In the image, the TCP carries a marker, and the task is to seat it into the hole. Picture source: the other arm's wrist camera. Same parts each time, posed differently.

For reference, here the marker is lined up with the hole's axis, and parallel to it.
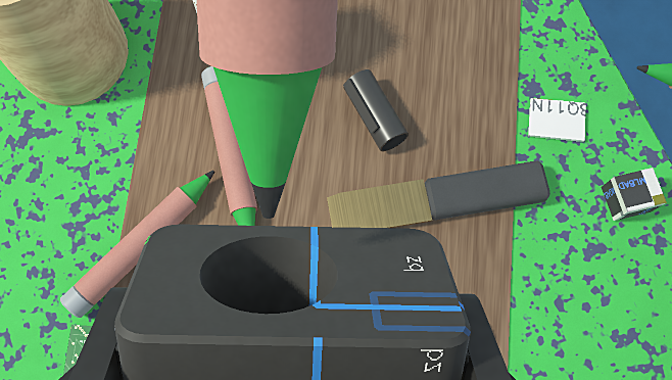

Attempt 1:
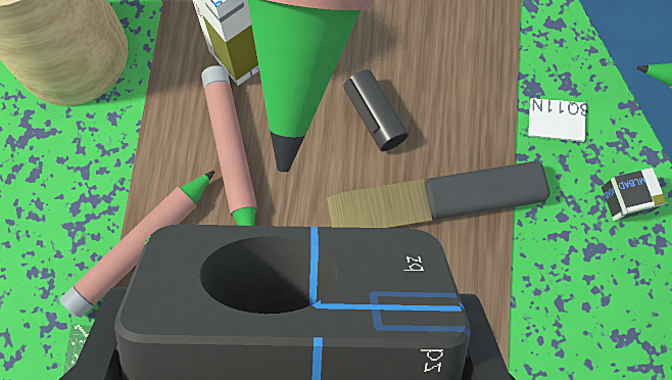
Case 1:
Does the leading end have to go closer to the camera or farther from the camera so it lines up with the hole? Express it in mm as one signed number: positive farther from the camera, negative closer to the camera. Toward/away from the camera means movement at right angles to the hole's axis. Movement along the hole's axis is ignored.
-1

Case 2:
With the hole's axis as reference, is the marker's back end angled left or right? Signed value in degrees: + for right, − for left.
6.2
